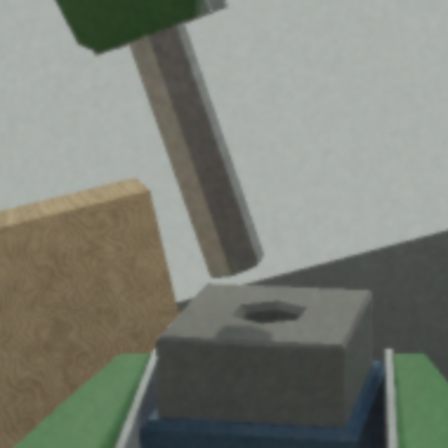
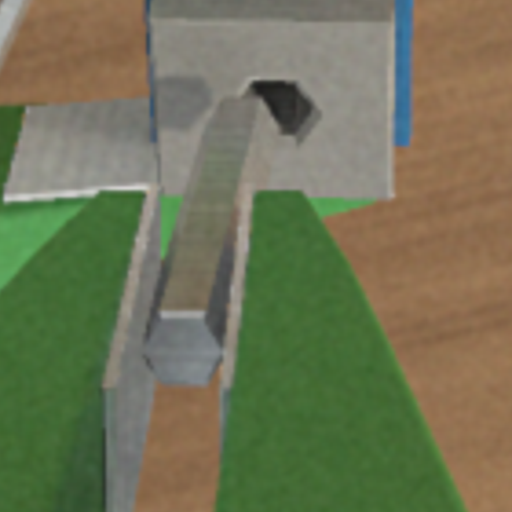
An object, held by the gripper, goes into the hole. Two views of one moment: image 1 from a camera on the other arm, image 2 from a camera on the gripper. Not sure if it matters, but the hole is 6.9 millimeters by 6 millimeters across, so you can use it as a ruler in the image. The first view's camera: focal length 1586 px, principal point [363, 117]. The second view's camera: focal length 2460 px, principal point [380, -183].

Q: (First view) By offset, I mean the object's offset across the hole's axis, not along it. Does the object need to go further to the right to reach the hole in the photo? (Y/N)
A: Y

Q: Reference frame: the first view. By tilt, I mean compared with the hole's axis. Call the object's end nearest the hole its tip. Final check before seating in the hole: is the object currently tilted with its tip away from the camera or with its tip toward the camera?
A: It is tilted with its tip 2.6° toward the camera.

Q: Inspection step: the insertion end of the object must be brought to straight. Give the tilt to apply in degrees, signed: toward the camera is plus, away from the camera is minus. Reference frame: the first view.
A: -2.6°

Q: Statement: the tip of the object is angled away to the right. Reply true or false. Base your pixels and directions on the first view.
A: true

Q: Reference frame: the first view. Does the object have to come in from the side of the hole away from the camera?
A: No

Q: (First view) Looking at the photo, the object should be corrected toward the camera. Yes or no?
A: No
